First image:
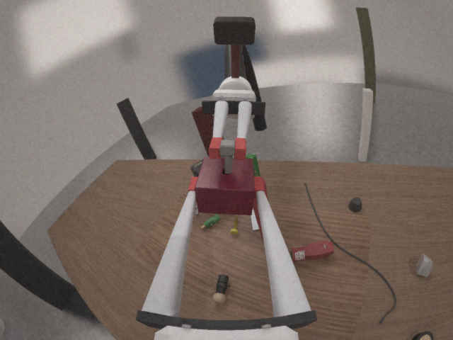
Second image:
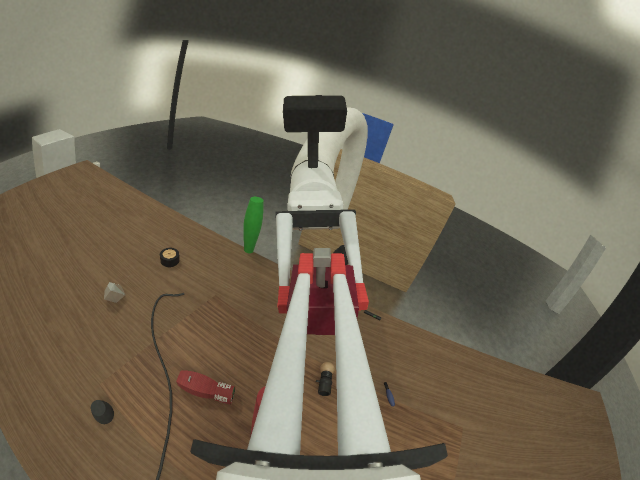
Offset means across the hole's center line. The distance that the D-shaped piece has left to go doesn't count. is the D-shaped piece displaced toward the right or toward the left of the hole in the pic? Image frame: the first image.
toward the right
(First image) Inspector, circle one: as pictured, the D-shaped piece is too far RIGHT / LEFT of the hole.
Right
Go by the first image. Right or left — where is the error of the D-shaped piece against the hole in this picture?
Right
